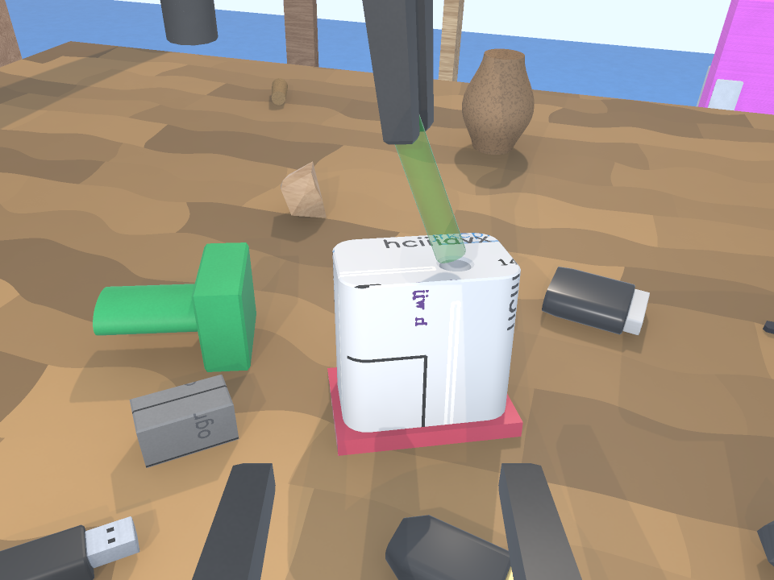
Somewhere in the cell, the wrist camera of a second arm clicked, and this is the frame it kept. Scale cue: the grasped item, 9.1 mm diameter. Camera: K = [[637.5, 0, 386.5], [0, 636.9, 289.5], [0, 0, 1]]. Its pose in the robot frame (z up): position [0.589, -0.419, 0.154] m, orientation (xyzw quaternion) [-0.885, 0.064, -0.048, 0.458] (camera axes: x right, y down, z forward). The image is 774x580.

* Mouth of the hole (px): (455, 263)
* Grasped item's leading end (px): (451, 257)
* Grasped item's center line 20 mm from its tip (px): (429, 194)
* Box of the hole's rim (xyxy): [439, 256, 471, 270]
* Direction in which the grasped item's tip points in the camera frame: [0.35, 0.88, 0.31]
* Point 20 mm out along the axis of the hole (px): (458, 201)
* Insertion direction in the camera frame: [0.00, 0.89, 0.46]
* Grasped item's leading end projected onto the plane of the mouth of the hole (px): (451, 273)
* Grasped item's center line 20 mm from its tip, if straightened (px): (455, 192)
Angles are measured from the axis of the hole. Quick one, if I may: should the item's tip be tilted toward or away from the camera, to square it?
Away
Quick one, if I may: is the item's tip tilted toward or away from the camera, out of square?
Toward
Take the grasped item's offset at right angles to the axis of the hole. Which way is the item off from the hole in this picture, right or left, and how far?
Left, 1 mm
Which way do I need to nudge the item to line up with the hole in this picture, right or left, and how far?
Right, 1 mm
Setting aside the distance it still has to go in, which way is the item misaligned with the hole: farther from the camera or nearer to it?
Nearer
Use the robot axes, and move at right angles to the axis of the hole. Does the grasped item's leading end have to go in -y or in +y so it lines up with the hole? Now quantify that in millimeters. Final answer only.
7 mm +y
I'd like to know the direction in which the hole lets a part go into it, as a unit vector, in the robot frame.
[0.00, -0.14, -0.99]
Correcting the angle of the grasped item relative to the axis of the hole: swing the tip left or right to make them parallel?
Left
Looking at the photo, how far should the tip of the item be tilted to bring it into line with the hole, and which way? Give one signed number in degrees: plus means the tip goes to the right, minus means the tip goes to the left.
-21.5°
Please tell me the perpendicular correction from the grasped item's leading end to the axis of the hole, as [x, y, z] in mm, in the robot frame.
[3.0, 6.6, -0.9]
